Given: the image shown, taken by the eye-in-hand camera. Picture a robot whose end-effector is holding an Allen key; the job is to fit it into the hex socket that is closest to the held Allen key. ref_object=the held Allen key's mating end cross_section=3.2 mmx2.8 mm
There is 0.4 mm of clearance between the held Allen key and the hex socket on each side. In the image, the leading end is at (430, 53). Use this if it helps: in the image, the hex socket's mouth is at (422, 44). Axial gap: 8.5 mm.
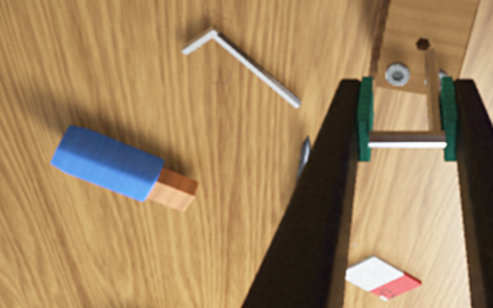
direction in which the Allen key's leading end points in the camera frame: [0.00, -0.53, 0.85]
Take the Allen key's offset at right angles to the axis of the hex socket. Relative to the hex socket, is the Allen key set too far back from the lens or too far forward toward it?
Too far forward toward the lens, 1.5 mm.
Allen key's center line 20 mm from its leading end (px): (433, 93)
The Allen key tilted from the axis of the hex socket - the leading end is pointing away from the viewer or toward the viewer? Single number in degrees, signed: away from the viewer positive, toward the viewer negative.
0.0
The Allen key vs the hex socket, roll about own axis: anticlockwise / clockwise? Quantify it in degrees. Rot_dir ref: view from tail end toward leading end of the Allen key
Unclear from this view: probably between 3.0° anticlockwise and 32.0° anticlockwise. I'd look again from closer, or from another side.
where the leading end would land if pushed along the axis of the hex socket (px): (429, 38)
